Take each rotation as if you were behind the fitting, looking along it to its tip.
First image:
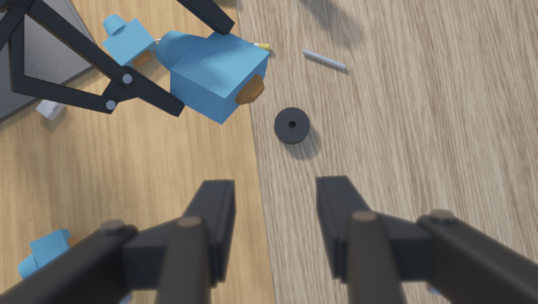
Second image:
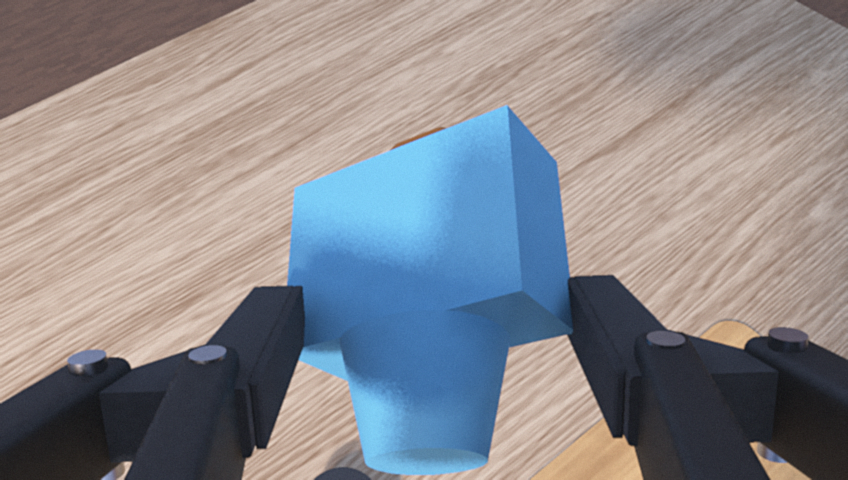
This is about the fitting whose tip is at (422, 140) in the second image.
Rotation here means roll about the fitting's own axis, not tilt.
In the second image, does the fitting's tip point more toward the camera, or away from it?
Away
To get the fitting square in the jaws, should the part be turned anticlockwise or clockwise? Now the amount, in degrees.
Clockwise, 31°
